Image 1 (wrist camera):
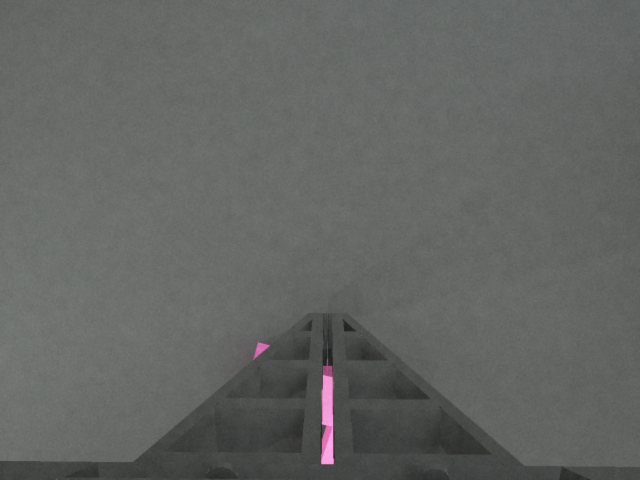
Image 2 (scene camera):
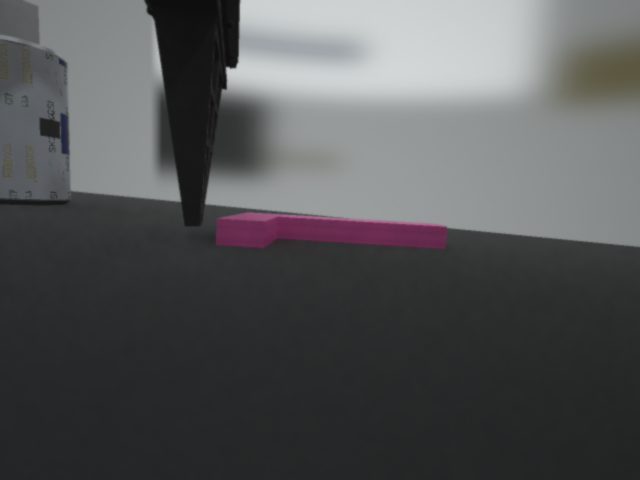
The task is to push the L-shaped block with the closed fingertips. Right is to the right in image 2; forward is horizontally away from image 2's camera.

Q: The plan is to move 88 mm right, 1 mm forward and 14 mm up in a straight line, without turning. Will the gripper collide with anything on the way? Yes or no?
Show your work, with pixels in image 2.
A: Path of the gripper's tip: (193, 225) to (397, 203)
Height above the table: 5 mm to 19 mm
After 12 mm, a finger hits the L-shaped block at (228, 216).
Answer: Yes
